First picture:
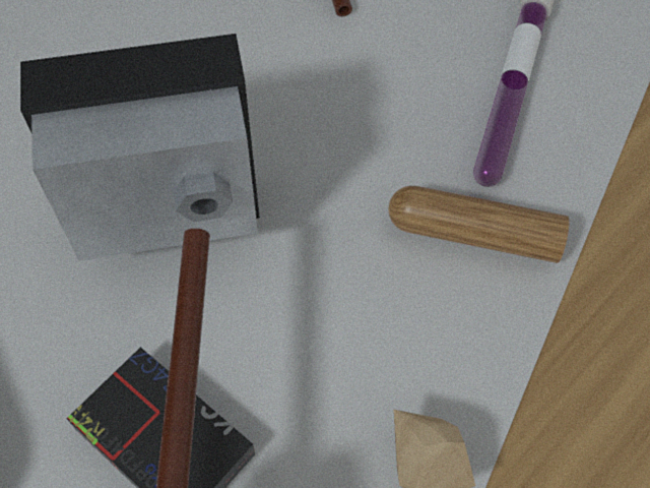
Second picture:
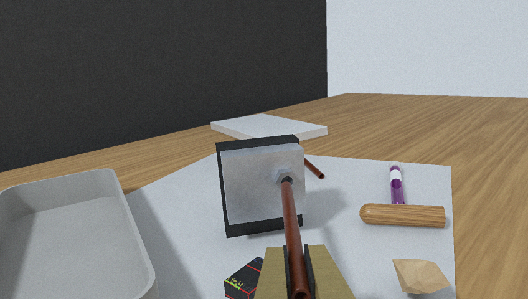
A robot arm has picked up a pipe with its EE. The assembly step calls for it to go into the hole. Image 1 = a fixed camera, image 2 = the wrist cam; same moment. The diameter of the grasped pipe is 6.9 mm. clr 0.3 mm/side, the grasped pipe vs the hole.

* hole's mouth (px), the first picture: (204,206)
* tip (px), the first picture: (196,234)
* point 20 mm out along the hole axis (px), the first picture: (213,270)
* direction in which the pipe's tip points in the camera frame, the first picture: [0.00, -0.86, 0.51]
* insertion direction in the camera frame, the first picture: [-0.19, -0.84, 0.50]
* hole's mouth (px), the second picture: (287,181)
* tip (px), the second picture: (286,186)
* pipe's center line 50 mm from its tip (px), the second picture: (291,227)
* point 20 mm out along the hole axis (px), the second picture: (295,193)
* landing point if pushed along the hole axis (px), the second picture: (282,181)
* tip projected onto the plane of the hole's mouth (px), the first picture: (193,207)
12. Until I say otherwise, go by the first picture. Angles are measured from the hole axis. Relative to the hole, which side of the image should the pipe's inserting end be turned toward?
Left
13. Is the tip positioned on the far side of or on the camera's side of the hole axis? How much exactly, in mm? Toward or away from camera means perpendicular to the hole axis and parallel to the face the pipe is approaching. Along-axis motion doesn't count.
camera's side, 0.4 mm
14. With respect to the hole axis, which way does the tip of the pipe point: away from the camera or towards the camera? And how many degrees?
towards, 1°
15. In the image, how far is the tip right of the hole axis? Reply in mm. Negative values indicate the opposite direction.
-3.0
